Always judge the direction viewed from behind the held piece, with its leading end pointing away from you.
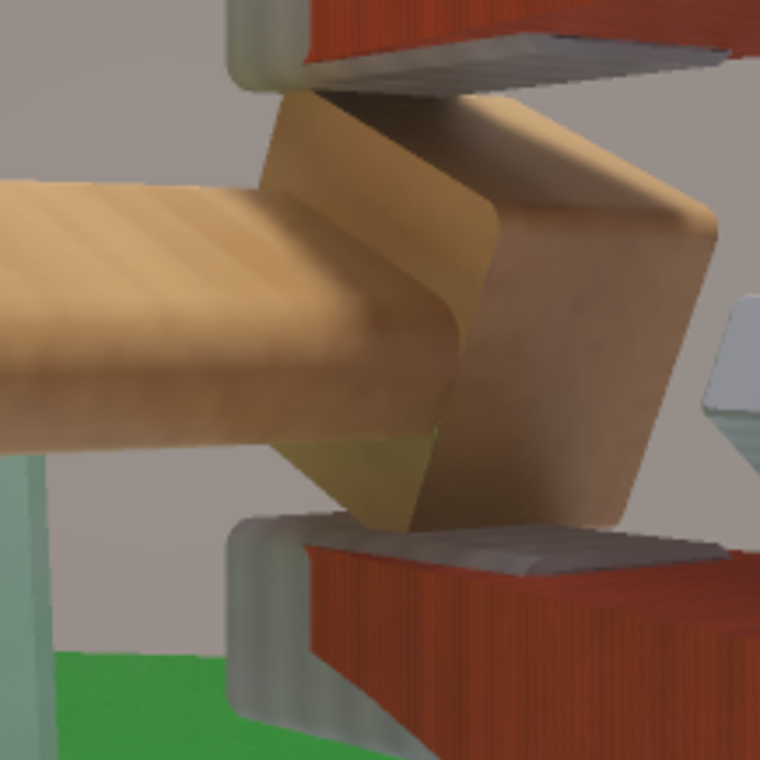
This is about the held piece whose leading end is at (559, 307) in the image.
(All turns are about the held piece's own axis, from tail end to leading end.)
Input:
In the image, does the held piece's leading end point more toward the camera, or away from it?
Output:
away
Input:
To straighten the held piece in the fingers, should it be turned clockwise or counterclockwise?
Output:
counterclockwise
